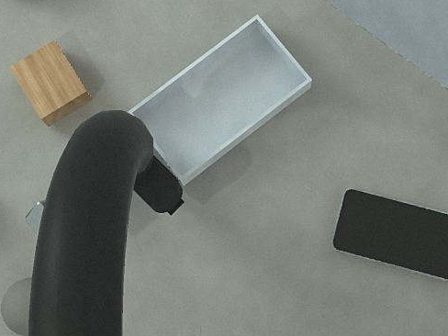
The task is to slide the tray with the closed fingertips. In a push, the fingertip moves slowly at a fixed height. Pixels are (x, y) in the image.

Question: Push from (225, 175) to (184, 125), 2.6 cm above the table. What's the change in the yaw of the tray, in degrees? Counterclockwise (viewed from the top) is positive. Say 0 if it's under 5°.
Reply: -29
